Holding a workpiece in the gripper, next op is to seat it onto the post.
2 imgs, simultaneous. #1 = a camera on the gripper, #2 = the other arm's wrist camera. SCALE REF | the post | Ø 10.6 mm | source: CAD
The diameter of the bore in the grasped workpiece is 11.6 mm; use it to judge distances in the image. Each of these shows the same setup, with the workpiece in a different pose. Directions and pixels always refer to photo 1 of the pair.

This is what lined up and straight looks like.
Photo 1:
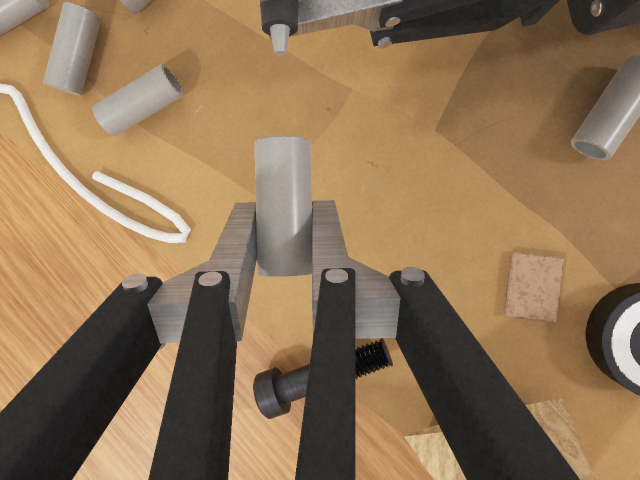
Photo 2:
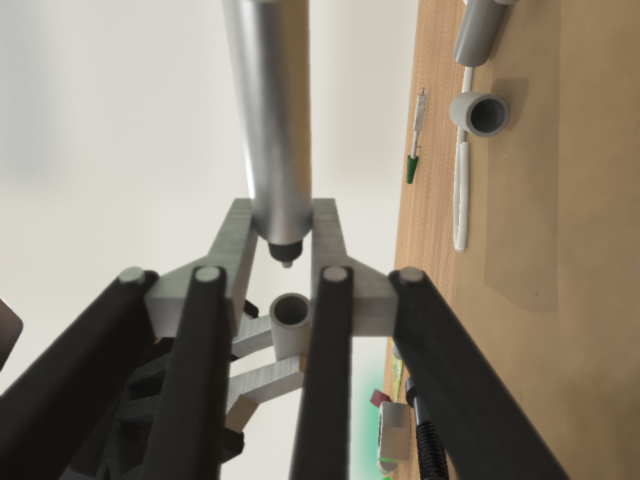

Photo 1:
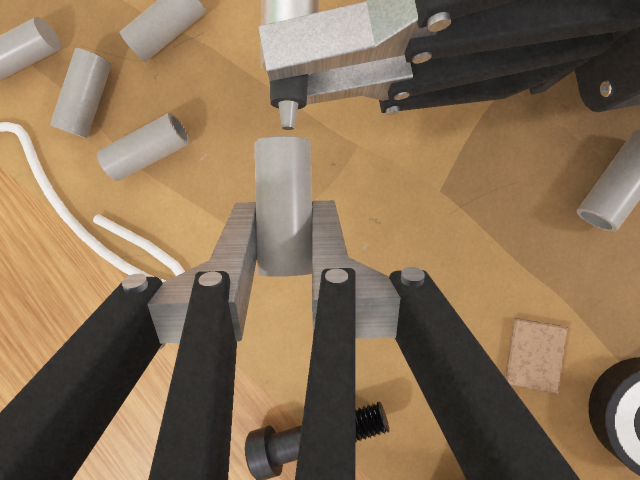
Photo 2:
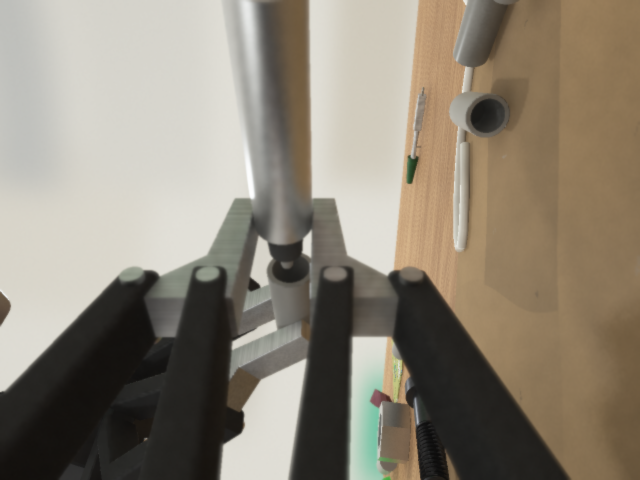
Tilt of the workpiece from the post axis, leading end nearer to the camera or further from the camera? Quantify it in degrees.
nearer, 2°

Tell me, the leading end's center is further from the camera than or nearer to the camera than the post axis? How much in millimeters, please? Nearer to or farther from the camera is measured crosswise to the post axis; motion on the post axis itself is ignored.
further, 0.9 mm

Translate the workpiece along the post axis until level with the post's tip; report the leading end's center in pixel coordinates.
(282, 129)

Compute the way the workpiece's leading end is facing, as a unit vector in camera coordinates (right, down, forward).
[-0.02, -1.00, 0.00]
